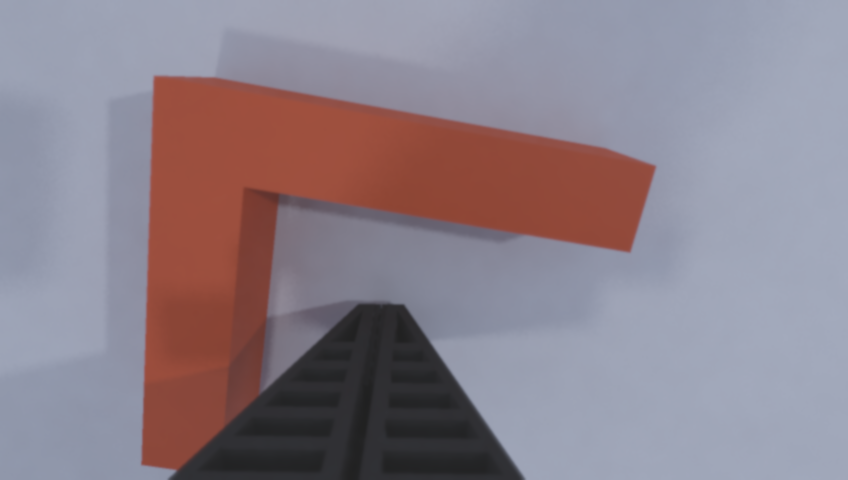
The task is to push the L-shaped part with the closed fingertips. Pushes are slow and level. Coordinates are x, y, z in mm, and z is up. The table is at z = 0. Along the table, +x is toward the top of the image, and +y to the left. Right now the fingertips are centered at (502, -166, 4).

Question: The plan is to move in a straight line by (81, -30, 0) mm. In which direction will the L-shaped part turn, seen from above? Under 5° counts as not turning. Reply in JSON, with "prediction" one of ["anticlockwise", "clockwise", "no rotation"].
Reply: {"prediction": "anticlockwise"}
